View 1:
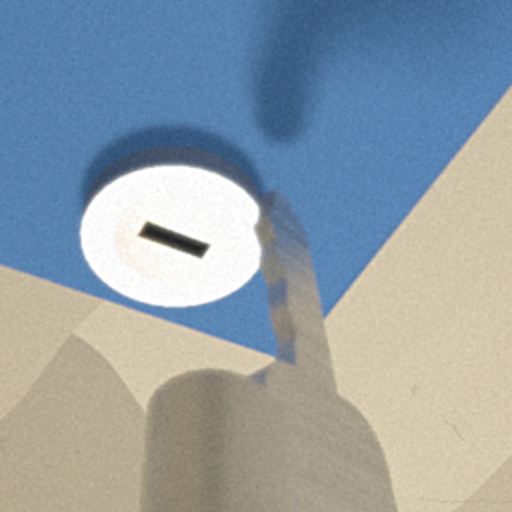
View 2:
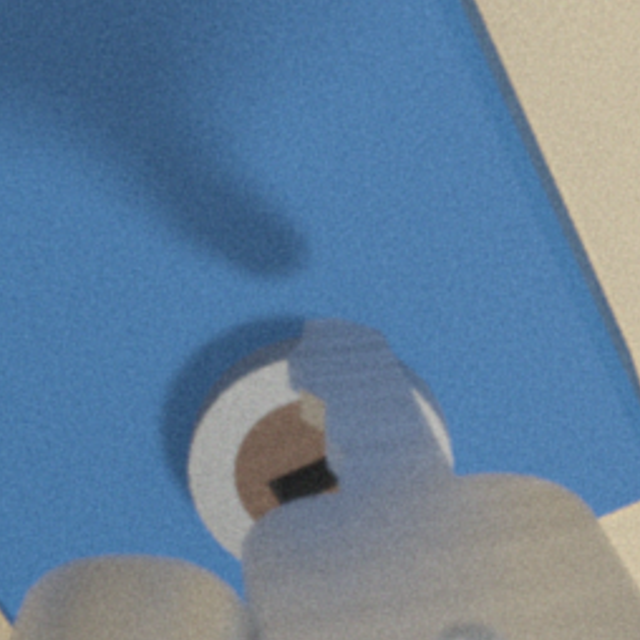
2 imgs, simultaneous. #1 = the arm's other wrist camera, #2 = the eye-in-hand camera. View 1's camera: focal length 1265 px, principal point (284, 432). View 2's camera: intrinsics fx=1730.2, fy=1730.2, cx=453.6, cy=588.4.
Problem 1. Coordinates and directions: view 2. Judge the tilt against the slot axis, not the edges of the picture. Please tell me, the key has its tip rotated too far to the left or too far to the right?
Too far to the left.

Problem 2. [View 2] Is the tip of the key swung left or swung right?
It's swung left.

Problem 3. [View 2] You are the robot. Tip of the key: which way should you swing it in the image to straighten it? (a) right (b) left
a

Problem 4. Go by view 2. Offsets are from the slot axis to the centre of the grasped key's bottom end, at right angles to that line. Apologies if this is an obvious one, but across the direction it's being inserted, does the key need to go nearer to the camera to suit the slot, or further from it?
further

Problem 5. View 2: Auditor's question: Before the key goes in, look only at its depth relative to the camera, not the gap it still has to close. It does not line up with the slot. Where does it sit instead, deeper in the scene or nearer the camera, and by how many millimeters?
Nearer the camera, 13.4 mm

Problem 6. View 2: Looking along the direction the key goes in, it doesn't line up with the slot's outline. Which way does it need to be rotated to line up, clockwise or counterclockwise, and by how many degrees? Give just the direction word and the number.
counterclockwise 24
